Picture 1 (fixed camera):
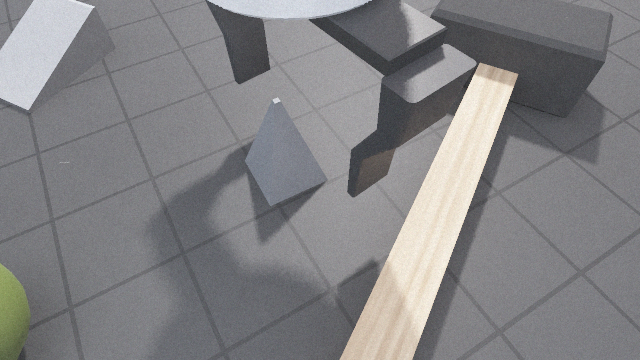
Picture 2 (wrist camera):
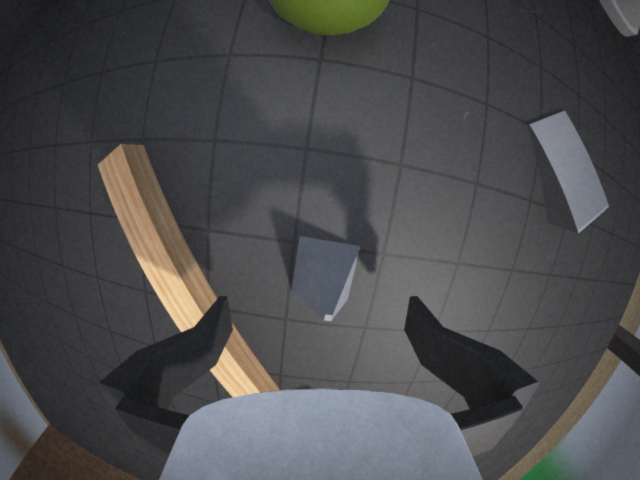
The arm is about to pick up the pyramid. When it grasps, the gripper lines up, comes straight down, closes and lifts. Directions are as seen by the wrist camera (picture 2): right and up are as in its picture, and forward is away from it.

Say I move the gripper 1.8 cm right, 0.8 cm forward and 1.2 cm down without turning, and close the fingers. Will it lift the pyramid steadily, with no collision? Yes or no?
No

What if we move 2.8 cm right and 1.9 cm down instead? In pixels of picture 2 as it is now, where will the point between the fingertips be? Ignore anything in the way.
[375, 352]

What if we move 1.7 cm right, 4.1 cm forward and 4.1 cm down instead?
[345, 356]
